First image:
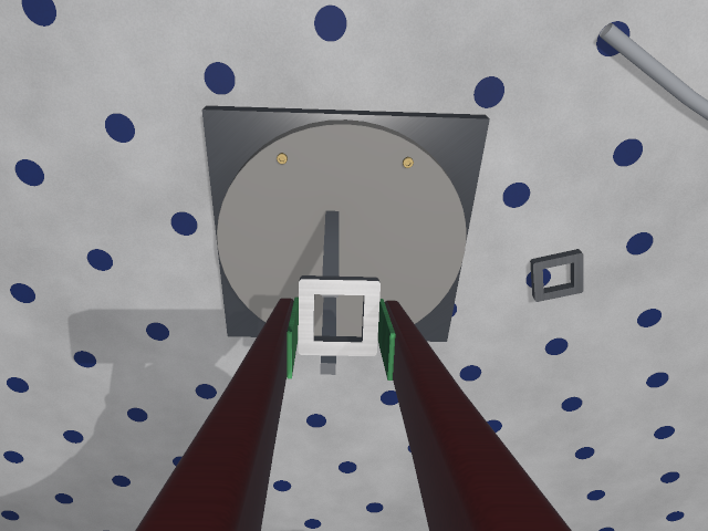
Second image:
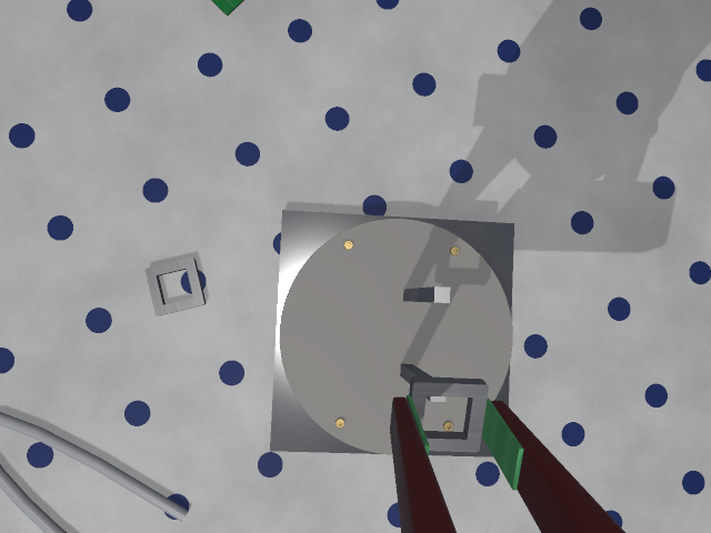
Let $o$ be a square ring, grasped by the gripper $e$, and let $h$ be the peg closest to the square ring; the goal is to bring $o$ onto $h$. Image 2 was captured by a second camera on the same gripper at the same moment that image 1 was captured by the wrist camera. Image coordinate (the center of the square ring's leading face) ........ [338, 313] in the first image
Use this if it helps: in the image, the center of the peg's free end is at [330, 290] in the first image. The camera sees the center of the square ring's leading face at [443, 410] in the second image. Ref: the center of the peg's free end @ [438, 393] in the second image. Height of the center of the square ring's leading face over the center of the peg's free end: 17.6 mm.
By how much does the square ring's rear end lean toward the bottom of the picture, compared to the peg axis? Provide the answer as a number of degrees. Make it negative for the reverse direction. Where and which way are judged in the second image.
+17
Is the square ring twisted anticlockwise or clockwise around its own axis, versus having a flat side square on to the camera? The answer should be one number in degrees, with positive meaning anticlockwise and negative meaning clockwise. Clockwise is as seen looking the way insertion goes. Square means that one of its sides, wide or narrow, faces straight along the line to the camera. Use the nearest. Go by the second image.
-29
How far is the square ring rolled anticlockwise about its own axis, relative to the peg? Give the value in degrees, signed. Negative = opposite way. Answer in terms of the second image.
0
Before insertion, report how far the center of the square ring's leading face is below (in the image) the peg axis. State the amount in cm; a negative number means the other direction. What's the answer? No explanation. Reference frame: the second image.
+0.24
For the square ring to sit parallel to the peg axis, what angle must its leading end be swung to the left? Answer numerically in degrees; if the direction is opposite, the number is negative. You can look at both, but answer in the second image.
+1
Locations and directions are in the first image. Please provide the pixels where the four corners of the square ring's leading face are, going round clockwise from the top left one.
[299, 275], [379, 276], [375, 350], [299, 348]
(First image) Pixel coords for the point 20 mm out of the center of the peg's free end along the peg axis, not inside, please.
[329, 324]
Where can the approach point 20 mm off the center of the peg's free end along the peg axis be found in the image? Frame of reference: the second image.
[453, 405]
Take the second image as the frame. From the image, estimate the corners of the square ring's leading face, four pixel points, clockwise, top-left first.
[410, 375], [484, 378], [474, 444], [403, 442]
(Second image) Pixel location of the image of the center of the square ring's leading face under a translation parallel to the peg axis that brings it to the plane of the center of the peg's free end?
[430, 400]
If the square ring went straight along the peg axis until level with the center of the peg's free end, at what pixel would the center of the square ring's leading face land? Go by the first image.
[338, 284]
